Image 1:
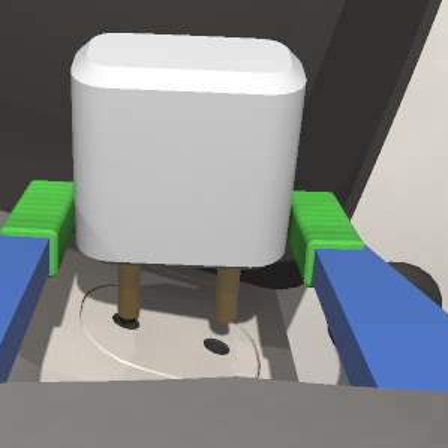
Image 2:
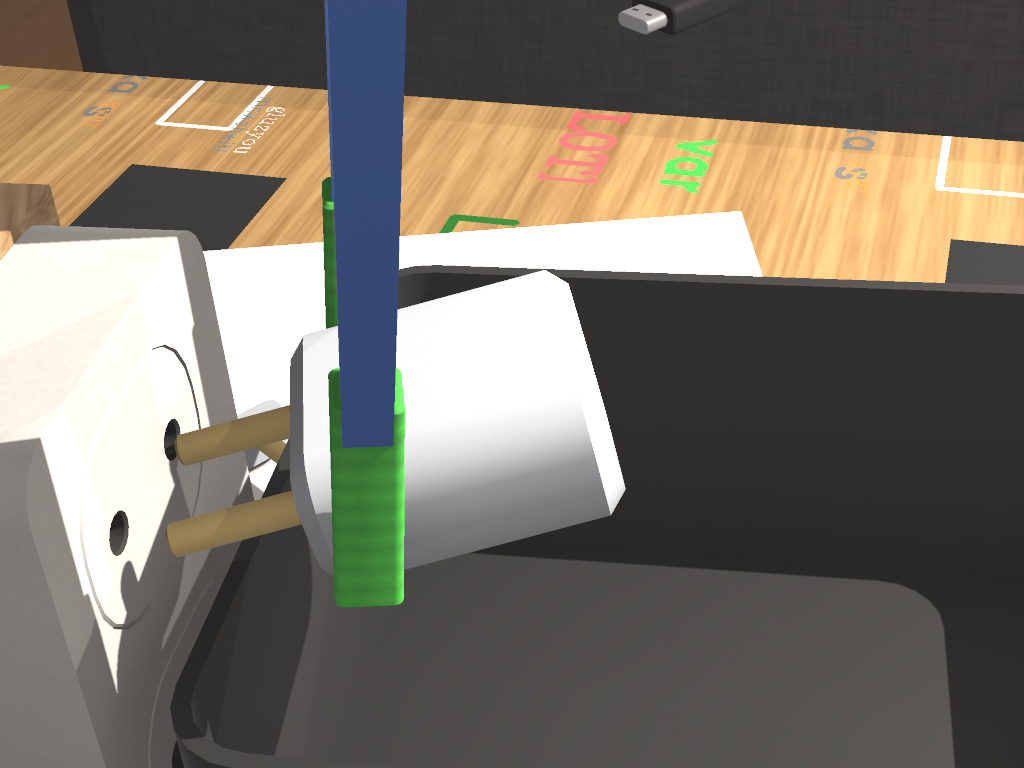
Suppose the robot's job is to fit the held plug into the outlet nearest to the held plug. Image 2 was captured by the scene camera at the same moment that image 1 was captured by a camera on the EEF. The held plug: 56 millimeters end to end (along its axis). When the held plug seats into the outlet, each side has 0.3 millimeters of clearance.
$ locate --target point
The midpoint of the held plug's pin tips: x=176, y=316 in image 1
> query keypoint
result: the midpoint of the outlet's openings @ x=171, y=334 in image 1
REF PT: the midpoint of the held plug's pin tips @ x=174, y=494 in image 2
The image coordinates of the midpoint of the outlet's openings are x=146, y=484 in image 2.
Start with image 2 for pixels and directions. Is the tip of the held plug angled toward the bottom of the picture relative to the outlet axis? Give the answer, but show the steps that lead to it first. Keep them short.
Tip at x=174, y=494
50 mm back along its center line: x=548, y=394
If it were straight, that would be at x=556, y=521
The difference has a component of 127.3 px toward the top of the picture
At about 7.95 px/mm, that's 127.3 / 7.95 = 16.0 mm
Its back end leans asin(16.0 / 50) = 19° that way, so its tip points toward the bottom of the picture
Answer: yes

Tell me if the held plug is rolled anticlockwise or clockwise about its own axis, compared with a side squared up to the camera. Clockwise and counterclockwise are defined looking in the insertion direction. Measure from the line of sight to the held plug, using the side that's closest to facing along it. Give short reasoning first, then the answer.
Across its tip, its midline runs from x=168, y=482 to x=180, y=506
Square to the camera, that would run from x=170, y=478 to x=178, y=510
So it's rolled about 35° anticlockwise
Answer: anticlockwise

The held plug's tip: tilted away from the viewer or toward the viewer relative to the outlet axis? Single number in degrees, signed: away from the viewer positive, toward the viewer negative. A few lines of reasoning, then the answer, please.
If it were straight, the held plug would be seen about 68° from end-on
It's seen about 75° from end-on
Its back end leans 75 - 68 = 7° away from the viewer, so its tip points toward the viewer
Answer: -7

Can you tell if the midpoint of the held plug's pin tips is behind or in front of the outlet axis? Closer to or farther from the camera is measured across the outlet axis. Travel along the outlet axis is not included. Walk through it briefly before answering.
Image 2: tip at x=174, y=494, outlet at x=146, y=484
Image 1: tip at x=176, y=316, outlet at x=171, y=334
Let g be the gap along the axis, d the offset away from image 2's camera, and s the offset downward in image 2
s ≈ 1.0 mm
In image 2 it looks 3.6 mm out along the axis: 0.92 g + 0.39 d = 3.6
In image 1 it looks -0.4 mm across the axis (right is positive): -0.88 d + 0.48 s = -0.4
Solving: g = 3.5 mm, d = 1.0 mm
Answer: behind
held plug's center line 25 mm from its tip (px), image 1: x=181, y=212
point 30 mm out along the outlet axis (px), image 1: x=224, y=203
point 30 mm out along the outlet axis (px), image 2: x=371, y=500
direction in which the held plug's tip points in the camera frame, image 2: [-0.97, 0.26, 0.04]
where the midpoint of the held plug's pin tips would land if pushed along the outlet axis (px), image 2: x=149, y=492
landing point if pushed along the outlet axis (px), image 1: x=171, y=330
